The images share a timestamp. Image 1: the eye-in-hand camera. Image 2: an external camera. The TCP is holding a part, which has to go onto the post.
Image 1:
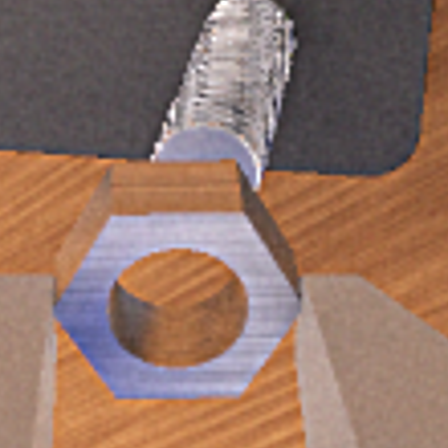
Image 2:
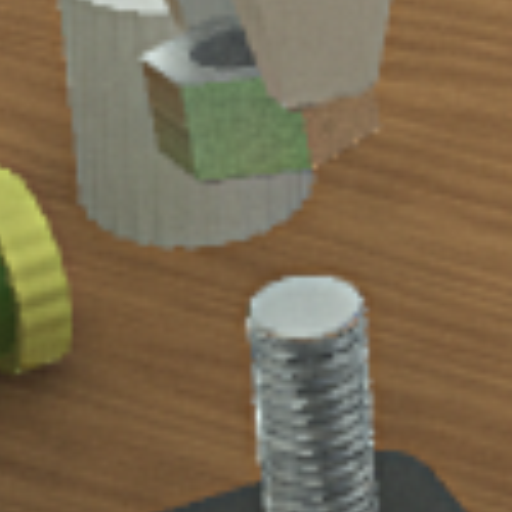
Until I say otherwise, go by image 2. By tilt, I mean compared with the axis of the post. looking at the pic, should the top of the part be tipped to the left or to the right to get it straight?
right

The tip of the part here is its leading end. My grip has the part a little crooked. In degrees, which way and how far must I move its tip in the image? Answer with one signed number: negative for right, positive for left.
5°

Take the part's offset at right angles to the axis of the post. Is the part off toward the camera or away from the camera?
toward the camera

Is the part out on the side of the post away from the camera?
No

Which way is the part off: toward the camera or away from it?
Toward the camera, 0.7 mm.

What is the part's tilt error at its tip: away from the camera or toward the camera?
The tip is off by 10° toward the camera.

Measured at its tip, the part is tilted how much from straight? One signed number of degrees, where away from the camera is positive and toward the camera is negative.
-10°

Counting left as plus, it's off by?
2.0 mm

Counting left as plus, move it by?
-2.0 mm

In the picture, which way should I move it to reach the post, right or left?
right
